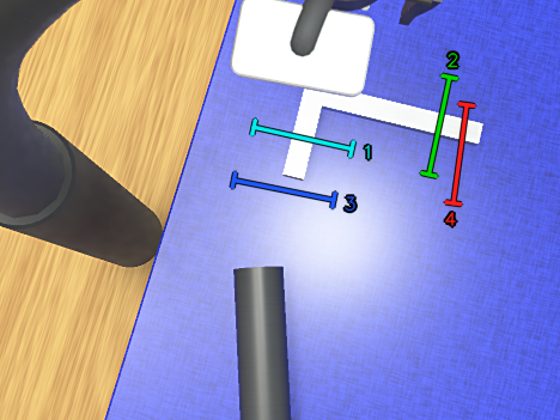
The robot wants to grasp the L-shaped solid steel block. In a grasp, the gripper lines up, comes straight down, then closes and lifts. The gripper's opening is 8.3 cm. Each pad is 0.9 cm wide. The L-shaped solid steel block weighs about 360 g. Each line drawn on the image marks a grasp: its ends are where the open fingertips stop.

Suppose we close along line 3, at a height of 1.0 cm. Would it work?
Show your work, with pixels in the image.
Open fingertips: (233, 180) and (333, 200)
Way in: clear.
Between the pads: nothing. They close 0.7 cm to the side of it.
Answer: No.
